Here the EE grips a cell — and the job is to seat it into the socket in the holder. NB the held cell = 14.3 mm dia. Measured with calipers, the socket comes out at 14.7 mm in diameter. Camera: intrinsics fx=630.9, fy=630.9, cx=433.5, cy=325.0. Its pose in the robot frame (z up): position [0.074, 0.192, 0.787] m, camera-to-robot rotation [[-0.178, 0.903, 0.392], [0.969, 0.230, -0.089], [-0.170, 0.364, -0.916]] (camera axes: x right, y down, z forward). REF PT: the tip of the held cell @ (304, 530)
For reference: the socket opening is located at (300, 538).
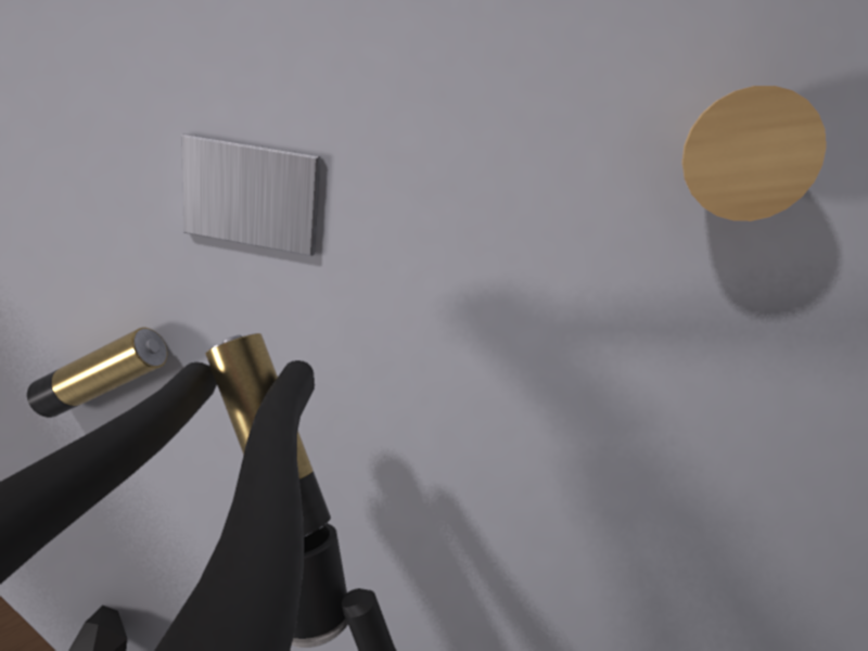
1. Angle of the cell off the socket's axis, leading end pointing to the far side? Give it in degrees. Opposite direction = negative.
-17

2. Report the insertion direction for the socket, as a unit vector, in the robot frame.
[0.93, 0.33, 0.15]

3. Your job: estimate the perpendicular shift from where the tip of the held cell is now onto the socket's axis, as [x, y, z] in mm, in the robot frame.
[0.5, -1.5, -0.2]

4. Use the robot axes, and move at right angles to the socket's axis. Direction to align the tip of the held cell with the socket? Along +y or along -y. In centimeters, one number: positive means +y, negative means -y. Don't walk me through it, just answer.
-0.1

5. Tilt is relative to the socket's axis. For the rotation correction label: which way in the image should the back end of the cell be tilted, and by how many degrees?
Right, 10°

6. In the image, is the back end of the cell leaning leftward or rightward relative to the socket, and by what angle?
Leftward, 10°

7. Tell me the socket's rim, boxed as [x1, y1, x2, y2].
[270, 523, 329, 555]

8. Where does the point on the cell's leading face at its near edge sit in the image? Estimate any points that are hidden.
(304, 537)

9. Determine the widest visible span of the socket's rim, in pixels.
61

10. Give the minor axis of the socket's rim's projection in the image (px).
29

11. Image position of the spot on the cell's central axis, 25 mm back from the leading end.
(268, 436)

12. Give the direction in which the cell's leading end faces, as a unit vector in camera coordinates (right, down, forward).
[0.36, 0.93, -0.03]

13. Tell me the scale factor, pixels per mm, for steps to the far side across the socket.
2.0

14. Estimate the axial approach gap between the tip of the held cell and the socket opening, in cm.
0.2

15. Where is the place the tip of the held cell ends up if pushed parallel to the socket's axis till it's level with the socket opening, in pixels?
(306, 539)

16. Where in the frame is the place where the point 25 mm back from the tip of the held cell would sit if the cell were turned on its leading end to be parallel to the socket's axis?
(287, 436)
